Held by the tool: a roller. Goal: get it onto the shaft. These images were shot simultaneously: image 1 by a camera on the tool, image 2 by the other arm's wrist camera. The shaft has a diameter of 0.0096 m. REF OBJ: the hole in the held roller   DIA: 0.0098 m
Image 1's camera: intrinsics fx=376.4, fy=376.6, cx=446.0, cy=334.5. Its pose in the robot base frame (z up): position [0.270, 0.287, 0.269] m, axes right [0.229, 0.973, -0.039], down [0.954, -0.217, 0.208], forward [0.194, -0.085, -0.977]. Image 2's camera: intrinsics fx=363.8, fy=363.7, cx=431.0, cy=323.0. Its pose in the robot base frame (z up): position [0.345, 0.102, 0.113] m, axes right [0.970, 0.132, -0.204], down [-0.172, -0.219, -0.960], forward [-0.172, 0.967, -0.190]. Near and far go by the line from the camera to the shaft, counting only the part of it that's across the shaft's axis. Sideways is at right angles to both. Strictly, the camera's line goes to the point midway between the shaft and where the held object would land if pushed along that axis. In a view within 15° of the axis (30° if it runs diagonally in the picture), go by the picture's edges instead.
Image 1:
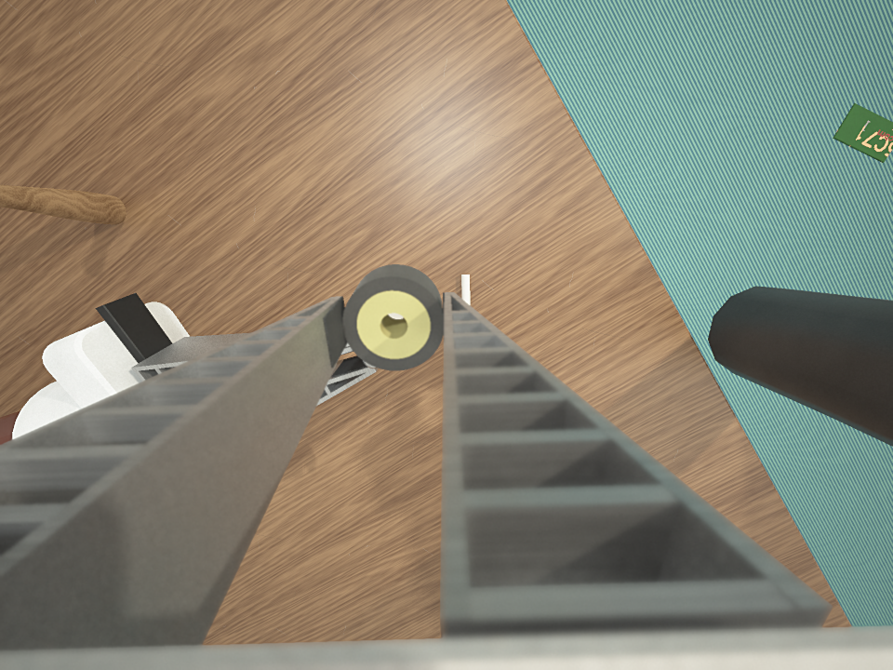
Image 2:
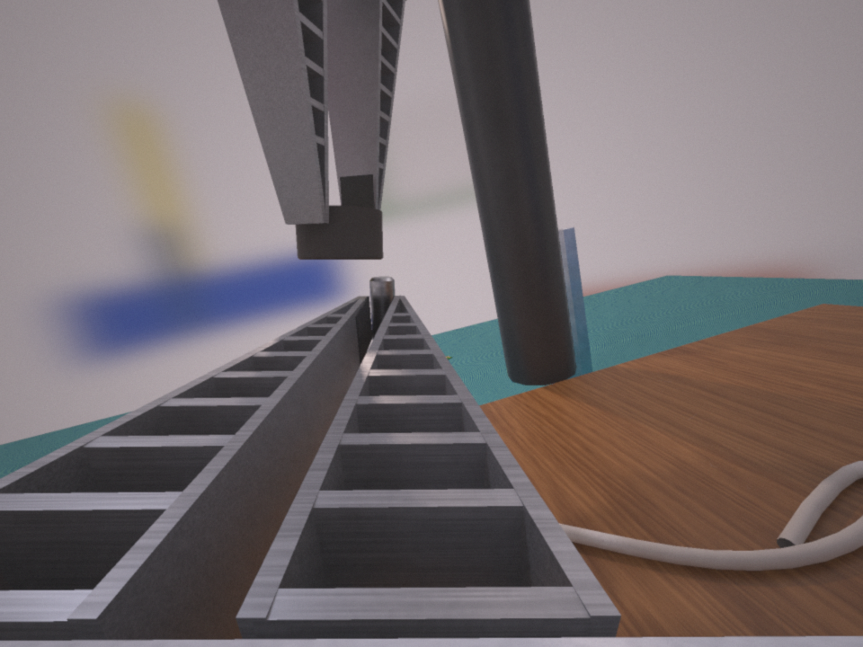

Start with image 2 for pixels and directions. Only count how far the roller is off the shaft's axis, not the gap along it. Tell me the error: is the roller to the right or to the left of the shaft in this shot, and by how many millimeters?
To the left, 16 millimeters
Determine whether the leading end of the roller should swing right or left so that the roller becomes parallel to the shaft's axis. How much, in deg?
1° right
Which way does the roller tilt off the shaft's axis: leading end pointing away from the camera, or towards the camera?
towards
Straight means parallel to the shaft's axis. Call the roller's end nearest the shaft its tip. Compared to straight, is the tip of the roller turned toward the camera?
Yes
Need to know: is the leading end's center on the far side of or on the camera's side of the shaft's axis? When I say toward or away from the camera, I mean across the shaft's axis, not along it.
far side
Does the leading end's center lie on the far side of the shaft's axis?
yes
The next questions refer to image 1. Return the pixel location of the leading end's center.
[397, 307]
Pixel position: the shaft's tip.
[372, 360]
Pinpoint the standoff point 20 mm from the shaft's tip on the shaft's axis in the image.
[364, 382]
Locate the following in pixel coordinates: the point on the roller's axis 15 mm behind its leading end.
[395, 320]
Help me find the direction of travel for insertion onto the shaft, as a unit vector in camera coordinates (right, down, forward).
[-0.01, -0.39, 0.92]
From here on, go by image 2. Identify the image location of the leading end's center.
[341, 259]
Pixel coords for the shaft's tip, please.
[381, 277]
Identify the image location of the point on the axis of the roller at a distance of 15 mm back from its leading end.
[340, 223]
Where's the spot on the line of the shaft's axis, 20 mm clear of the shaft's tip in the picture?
[379, 222]
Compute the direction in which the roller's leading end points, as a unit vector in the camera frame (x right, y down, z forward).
[0.00, 0.98, 0.18]
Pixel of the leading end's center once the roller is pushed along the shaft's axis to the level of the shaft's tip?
[342, 273]
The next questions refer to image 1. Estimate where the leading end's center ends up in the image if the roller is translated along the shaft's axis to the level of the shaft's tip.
[399, 303]
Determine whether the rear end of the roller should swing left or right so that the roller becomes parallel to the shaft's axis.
left
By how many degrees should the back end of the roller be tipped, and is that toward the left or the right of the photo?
2°, toward the left.
